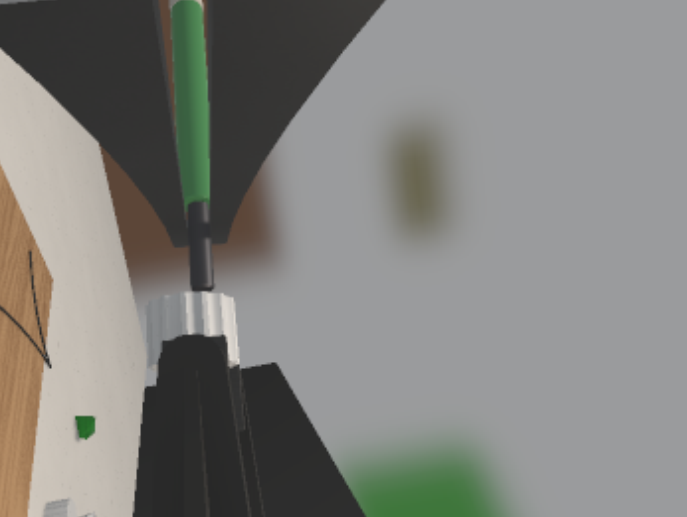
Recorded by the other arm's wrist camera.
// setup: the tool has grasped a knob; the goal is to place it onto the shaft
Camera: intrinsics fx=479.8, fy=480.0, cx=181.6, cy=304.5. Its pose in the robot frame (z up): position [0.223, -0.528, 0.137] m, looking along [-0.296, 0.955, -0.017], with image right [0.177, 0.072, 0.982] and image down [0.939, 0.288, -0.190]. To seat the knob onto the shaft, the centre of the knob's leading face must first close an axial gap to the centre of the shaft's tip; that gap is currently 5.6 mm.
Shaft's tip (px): [202, 289]
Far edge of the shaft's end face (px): [202, 293]
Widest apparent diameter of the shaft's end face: 21 px
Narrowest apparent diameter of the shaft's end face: 7 px
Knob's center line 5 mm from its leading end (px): [191, 321]
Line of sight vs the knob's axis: 75 degrees
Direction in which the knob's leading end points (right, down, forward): [-0.05, -0.96, 0.26]
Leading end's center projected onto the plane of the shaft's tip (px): [189, 285]

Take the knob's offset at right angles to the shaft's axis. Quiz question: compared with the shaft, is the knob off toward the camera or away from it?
Toward it

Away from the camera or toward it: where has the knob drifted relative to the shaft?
Toward it

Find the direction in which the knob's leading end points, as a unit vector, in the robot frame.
[-0.99, -0.03, 0.13]

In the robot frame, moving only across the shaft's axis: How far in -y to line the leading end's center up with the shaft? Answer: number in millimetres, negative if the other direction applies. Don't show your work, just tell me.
-4.5

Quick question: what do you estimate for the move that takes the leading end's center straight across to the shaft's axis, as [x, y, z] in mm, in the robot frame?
[0.5, 4.5, 3.8]

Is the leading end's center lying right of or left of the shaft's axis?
Left
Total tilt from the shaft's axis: 2 degrees
